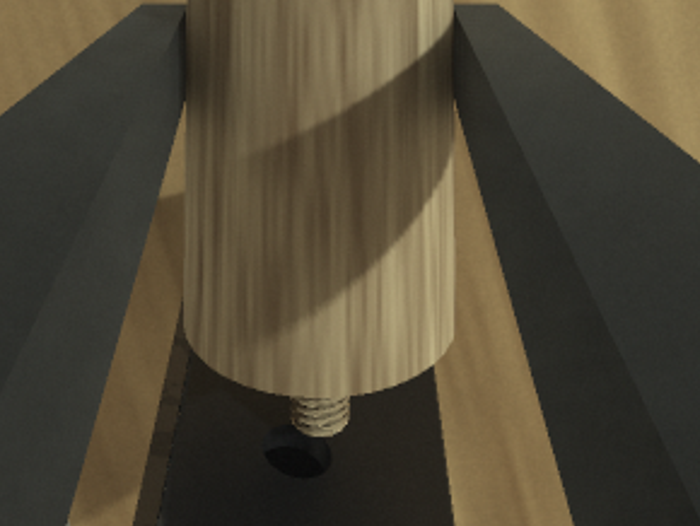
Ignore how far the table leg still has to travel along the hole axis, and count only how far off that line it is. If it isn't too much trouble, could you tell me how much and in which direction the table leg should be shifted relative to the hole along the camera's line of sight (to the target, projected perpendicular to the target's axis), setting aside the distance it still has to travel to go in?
2 mm toward the camera

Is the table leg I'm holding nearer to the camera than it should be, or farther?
It's farther than it should be.

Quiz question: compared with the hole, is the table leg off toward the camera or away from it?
Away from it

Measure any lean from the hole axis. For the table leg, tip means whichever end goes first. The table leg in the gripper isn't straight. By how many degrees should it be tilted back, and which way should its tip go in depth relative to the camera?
2°, tip away from the camera

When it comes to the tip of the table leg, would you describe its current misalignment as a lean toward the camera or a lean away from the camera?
Toward

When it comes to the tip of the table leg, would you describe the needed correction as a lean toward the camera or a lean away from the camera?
Away

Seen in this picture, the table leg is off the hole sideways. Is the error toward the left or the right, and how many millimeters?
Toward the right, 1 mm

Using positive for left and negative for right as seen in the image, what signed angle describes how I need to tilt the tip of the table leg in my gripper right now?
12°

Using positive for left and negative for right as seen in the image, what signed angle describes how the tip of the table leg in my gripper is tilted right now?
-12°
